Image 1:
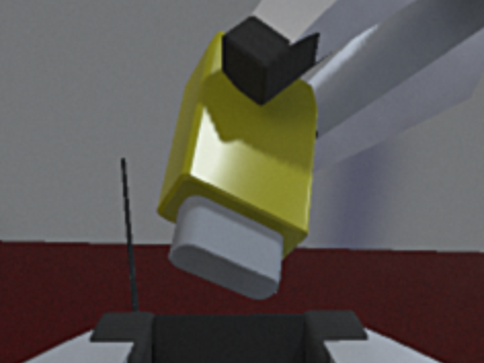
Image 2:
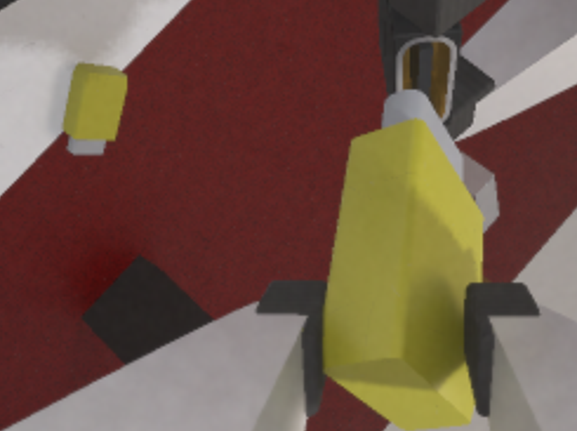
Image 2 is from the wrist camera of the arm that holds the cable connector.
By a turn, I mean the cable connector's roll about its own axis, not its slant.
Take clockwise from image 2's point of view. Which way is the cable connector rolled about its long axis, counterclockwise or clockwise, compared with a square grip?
Counterclockwise
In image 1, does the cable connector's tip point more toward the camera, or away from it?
Toward
